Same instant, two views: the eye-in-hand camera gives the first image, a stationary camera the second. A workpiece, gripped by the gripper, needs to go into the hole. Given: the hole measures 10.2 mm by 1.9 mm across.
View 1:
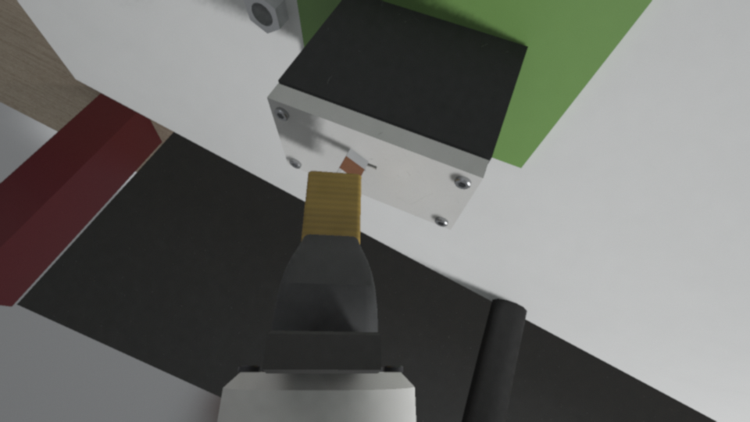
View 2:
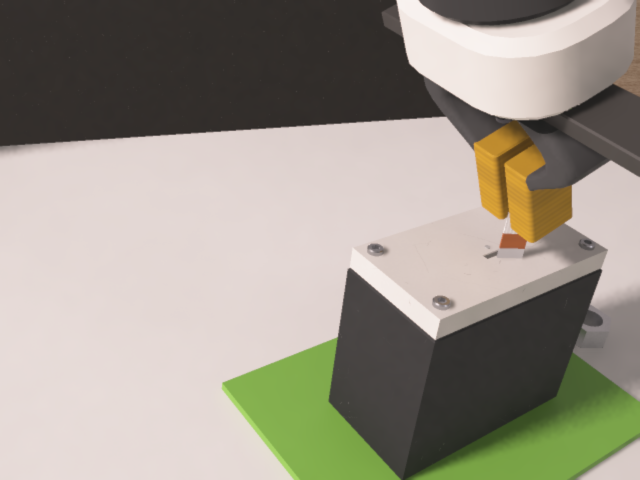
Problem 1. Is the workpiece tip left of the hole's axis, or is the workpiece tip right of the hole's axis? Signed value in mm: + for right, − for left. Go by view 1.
-3.3
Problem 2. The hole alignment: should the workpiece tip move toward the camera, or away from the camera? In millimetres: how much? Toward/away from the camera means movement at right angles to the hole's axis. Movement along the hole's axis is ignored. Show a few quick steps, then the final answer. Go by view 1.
View 1: tip at [359, 155], hole at [364, 163]
View 2: tip at [509, 257], hole at [495, 253]
Let g be the gap along the axis, d the offset away from view 1's camera, and s the offset to the right in view 1
s ≈ -3.3 mm
In view 1 it looks -1.8 mm out along the axis: 0.85 g + 0.53 d + 0.01 s = -1.8
In view 2 it looks 4.9 mm across the axis (right is positive): -0.63 d - 0.78 s = 4.9
Solving: g = 0.2 mm, d = -3.7 mm
Answer: Away, 3.7 mm
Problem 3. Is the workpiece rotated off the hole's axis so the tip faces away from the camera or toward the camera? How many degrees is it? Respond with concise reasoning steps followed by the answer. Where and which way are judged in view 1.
If it were straight, the workpiece would be seen about 58° from end-on
It's seen about 58° from end-on
Its back end leans 58 - 58 = 0°
Answer: 0°
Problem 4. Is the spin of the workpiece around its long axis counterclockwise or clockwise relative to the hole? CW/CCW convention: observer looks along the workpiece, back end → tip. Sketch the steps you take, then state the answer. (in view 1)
Across its tip, its midline runs from [350, 148] to [368, 162]
Matched to the hole, that would run from [348, 151] to [369, 159]
So it's rolled about 29° clockwise
Answer: Clockwise
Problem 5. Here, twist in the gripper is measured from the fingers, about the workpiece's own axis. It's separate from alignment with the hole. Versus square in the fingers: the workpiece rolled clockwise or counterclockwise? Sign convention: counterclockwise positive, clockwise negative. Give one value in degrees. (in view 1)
-24
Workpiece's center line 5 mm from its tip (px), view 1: [354, 165]
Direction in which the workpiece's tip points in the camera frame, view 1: [0.39, -0.82, 0.43]
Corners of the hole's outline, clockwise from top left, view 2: [483, 255], [503, 248], [507, 250], [487, 258]
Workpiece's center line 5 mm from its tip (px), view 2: [512, 245]
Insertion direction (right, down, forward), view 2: [-0.10, 0.83, 0.54]
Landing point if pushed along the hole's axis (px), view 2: [509, 257]
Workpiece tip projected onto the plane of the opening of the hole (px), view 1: [359, 155]
